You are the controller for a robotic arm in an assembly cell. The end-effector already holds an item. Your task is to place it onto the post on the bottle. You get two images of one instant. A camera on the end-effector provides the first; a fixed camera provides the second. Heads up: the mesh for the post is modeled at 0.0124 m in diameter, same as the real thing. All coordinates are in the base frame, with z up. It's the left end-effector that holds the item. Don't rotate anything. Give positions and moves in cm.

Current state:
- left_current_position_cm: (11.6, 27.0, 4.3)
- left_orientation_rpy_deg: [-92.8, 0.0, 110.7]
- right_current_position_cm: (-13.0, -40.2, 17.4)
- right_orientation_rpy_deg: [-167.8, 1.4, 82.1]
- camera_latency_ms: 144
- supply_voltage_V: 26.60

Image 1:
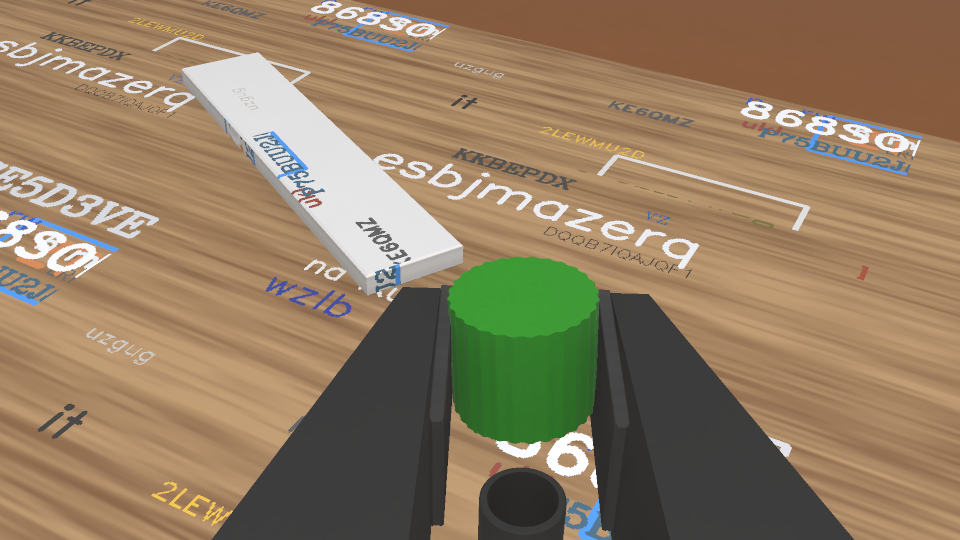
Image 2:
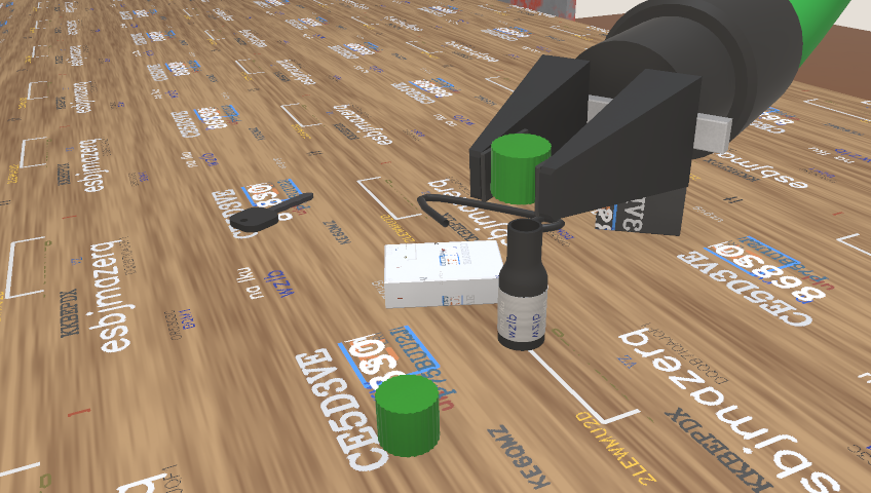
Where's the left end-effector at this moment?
(11.6, 27.0, 4.3)
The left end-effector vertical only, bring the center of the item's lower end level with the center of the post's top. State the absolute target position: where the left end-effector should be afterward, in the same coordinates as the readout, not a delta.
(11.6, 27.0, 2.8)
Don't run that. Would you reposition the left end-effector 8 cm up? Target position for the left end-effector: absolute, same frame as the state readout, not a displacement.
(11.6, 27.0, 12.3)
